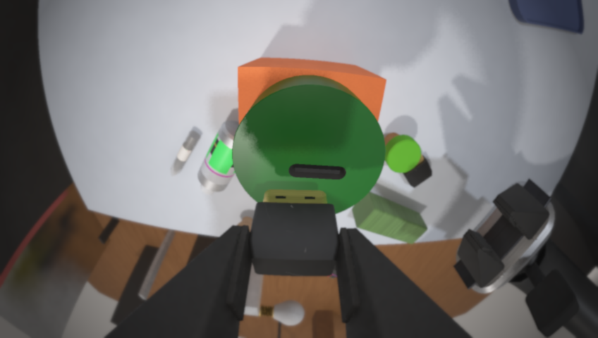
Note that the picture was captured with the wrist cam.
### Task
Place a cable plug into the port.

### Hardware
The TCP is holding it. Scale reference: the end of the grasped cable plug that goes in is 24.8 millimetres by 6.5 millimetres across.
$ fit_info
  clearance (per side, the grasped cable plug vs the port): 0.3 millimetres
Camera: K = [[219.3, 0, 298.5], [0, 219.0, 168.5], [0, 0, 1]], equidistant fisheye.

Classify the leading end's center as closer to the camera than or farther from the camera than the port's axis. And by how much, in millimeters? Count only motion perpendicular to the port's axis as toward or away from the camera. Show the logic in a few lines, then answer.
Leading end at x=295, y=195, port at x=317, y=171
Gap along the axis ≈ 11.7 mm
Pushed straight in, it lands at x=295, y=178
Its miss has a component of 5.8 px farther from the camera
Scale that way ≈ 1.87 px/mm
Offset = 5.8 / 1.87 = 3.1 mm
Answer: 3.1 mm farther
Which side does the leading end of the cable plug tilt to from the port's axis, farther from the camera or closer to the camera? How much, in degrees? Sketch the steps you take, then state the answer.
If it were straight, the cable plug would be seen about 40° from end-on
It's seen about 41° from end-on
Its tail end leans 41 - 40 = 1° farther from the camera, so its leading end points closer to the camera
Answer: 1 degree closer
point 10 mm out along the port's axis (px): x=319, y=185
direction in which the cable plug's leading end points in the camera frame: [0.00, -0.56, 0.83]
